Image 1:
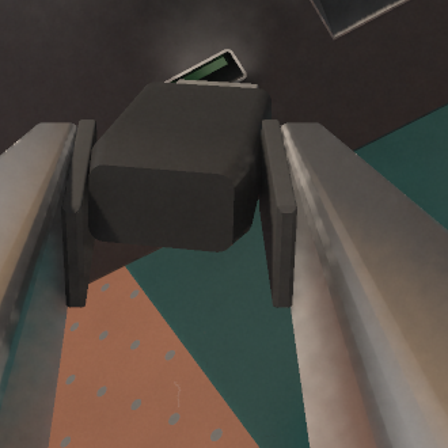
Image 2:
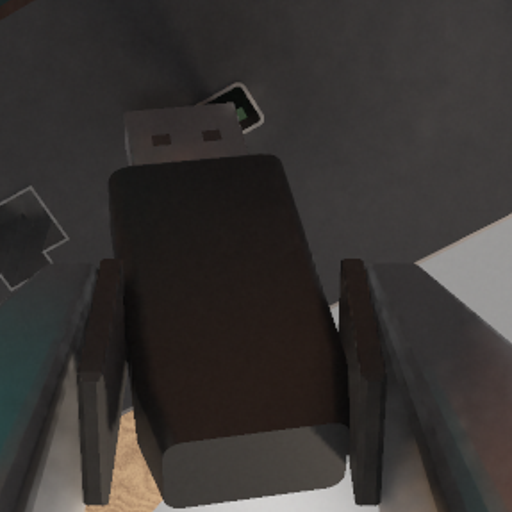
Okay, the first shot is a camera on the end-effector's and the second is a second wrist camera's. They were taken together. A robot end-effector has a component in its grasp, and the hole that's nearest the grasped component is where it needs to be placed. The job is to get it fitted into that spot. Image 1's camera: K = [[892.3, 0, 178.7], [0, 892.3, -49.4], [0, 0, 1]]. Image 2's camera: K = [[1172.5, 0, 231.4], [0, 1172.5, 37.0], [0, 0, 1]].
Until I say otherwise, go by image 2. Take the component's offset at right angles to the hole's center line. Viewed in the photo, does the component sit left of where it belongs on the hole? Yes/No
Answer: Yes
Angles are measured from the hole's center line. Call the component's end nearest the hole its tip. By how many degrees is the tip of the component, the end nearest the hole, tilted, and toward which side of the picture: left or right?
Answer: 11° to the left
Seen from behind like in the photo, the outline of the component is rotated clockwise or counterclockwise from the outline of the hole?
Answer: clockwise
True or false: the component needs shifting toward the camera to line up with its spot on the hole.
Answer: False
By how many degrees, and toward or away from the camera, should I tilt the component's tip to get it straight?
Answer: 13 degrees, away from the camera.
